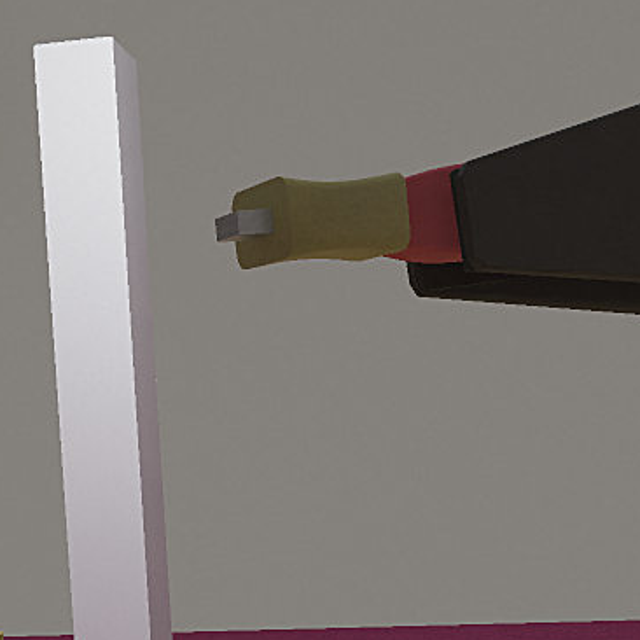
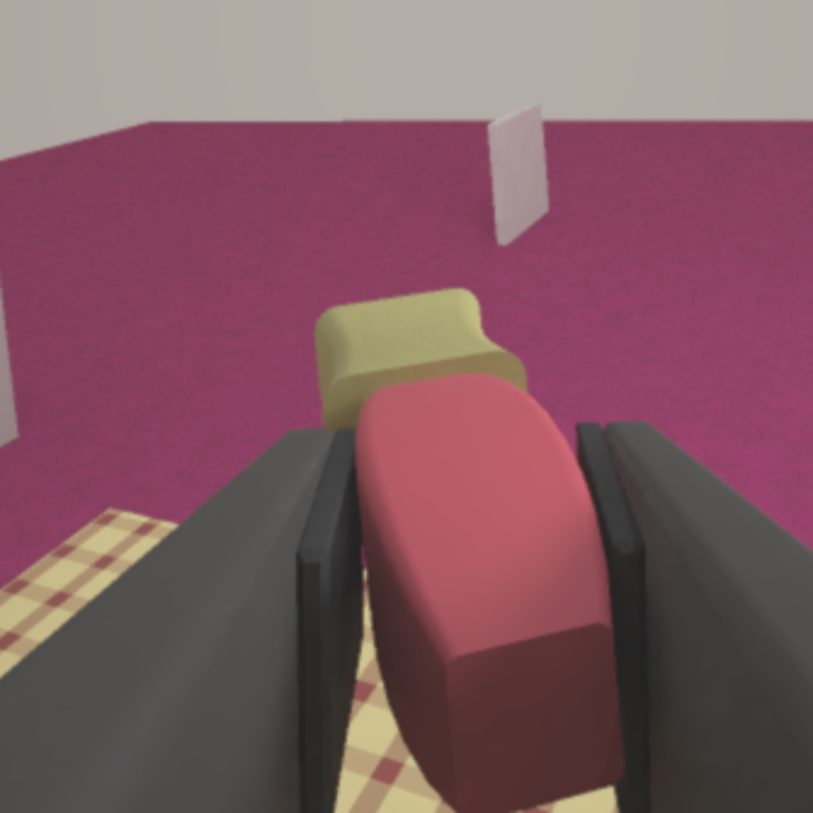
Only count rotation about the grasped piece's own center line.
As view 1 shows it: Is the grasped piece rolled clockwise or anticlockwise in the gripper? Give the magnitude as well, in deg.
4° clockwise
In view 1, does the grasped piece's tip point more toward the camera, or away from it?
toward
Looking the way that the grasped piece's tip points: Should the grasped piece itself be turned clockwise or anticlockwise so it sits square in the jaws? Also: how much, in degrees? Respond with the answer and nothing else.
4° clockwise
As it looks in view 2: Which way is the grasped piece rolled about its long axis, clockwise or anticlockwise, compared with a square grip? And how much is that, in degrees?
4° anticlockwise
